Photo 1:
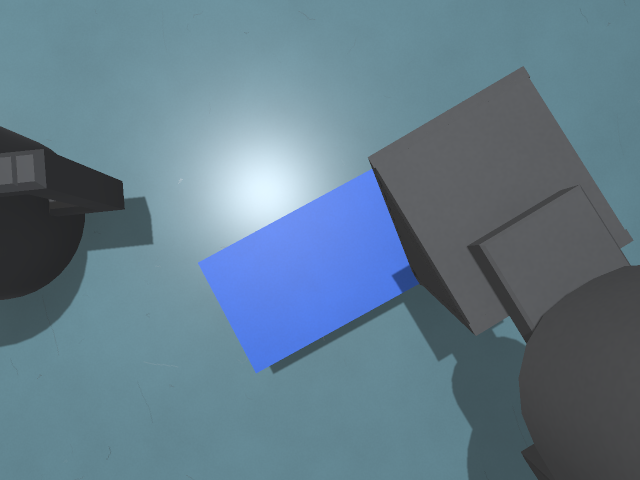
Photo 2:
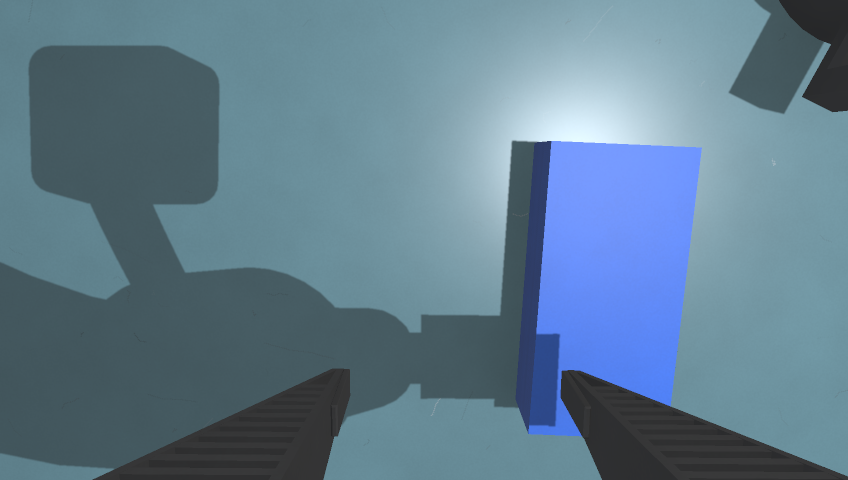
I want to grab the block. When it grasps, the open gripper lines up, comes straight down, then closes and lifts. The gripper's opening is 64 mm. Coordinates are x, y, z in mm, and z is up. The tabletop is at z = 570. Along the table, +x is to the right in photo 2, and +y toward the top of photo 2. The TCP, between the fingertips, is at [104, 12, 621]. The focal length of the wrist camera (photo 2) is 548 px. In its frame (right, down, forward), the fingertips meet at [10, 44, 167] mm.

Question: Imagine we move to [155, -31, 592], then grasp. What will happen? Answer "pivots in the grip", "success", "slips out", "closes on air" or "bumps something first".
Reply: closes on air

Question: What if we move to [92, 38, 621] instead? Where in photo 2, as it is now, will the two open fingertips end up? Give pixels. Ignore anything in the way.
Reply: [308, 300] and [524, 301]

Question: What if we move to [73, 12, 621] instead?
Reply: [248, 382] and [459, 383]

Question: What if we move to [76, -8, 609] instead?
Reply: [271, 423] and [464, 424]

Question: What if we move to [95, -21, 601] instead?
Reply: [335, 446] and [518, 448]

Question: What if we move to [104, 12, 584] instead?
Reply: [363, 341] and [536, 342]

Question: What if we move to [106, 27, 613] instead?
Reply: [359, 326] and [563, 327]

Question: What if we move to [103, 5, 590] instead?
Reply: [360, 366] and [536, 367]
